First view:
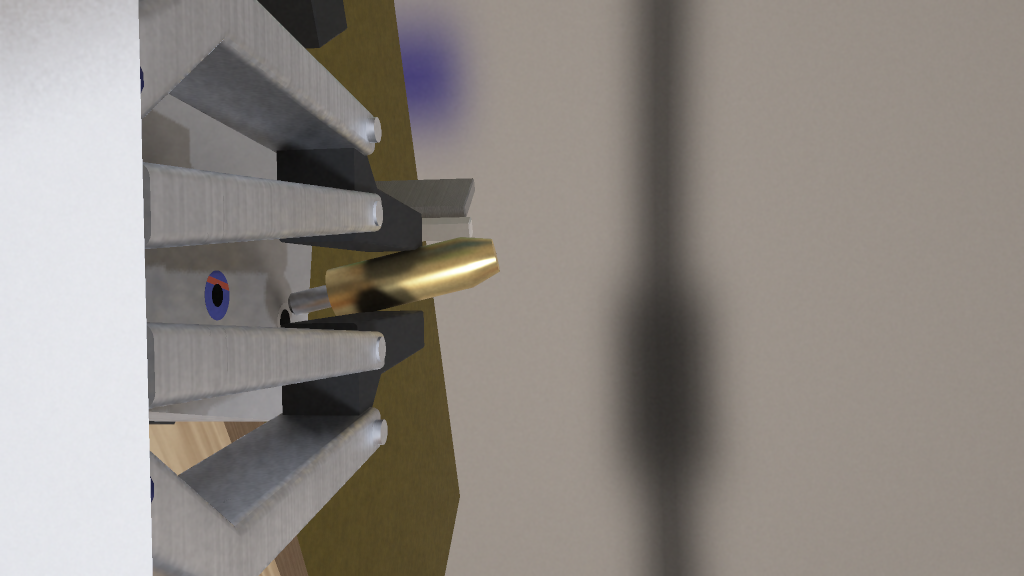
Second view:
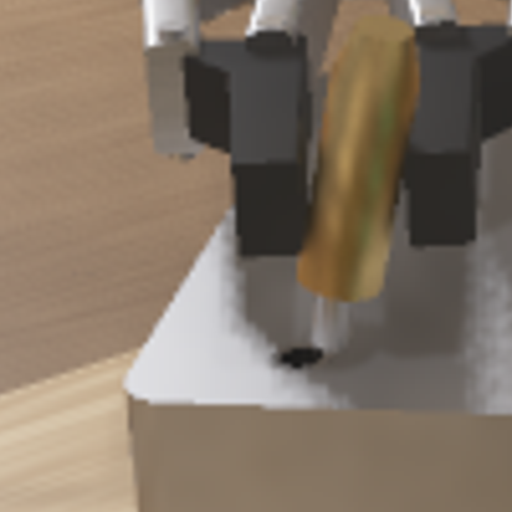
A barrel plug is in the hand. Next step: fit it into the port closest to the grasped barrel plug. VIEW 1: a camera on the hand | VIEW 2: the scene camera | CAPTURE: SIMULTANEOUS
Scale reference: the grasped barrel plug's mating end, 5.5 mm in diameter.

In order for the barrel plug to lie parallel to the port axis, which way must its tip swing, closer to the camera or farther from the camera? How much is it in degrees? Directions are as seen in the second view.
Closer, 4 degrees
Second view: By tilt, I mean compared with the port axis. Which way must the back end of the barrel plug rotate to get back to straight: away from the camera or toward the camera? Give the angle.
Away from the camera, 4°
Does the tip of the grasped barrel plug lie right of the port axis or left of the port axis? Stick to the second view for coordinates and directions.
Right
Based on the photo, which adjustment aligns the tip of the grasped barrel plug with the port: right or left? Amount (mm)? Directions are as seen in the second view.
Left, 4.0 mm
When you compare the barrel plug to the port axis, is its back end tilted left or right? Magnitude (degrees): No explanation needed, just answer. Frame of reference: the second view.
Right, 12 degrees
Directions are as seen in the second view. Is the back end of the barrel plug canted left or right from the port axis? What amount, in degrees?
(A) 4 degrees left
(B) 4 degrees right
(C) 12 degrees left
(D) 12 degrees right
D
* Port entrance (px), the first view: (285, 321)
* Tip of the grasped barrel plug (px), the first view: (291, 305)
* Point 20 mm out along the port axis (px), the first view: (366, 320)
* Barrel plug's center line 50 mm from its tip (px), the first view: (493, 255)
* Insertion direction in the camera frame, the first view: [-1.00, 0.02, 0.09]
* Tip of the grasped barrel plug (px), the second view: (327, 345)
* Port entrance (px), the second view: (300, 357)
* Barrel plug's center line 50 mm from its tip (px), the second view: (384, 31)
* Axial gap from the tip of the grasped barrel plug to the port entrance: 1.6 mm
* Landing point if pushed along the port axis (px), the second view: (328, 356)
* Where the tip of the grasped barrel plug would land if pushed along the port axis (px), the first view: (284, 305)
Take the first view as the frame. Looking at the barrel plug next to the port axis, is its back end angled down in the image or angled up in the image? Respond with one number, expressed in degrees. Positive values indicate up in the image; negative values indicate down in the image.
13
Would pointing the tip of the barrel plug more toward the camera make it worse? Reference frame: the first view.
Yes
